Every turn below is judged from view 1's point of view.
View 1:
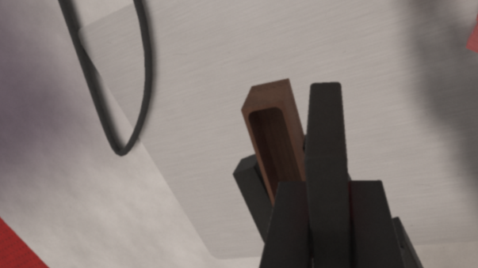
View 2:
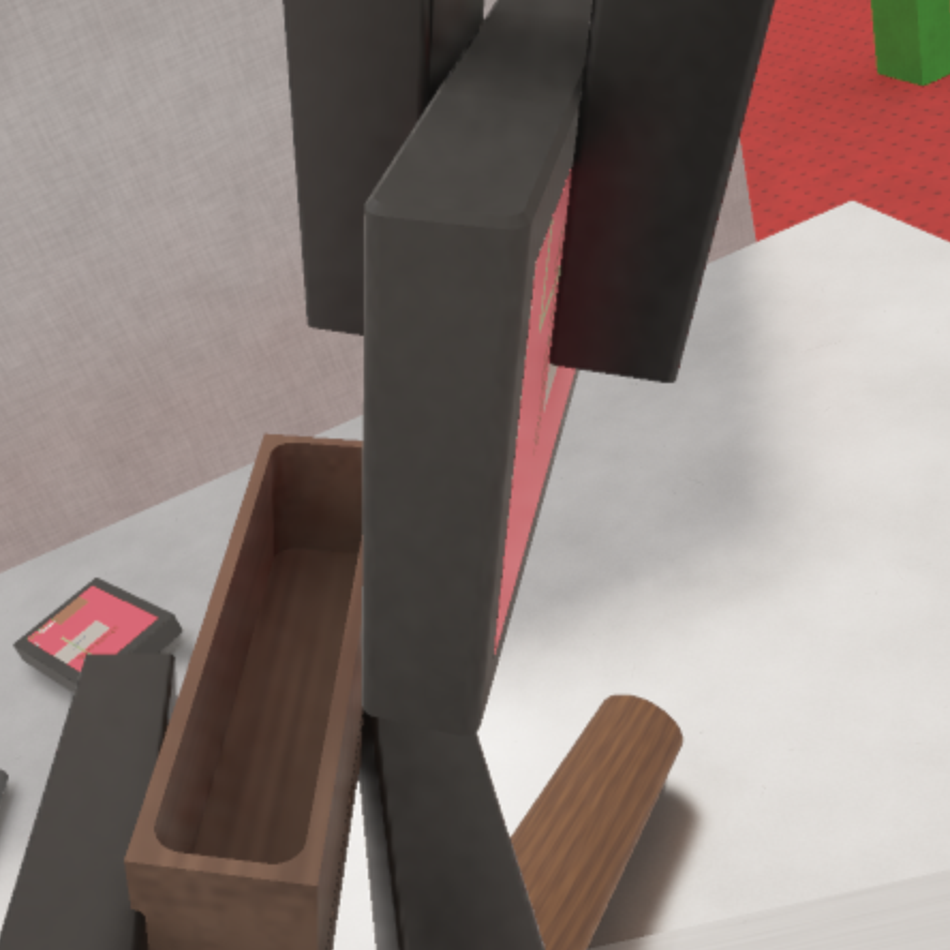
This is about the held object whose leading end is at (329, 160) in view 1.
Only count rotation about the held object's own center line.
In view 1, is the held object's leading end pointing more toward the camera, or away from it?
Away

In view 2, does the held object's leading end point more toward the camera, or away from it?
Away

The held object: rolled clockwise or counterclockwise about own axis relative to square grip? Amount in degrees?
2 degrees counterclockwise
